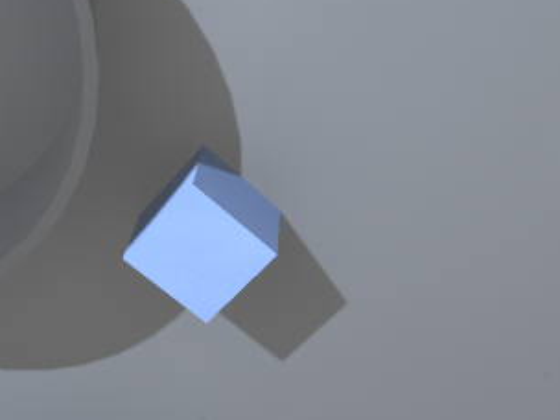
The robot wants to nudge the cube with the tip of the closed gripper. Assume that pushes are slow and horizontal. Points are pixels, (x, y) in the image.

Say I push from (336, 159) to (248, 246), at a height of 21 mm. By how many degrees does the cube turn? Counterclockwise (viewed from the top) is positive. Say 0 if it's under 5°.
-26
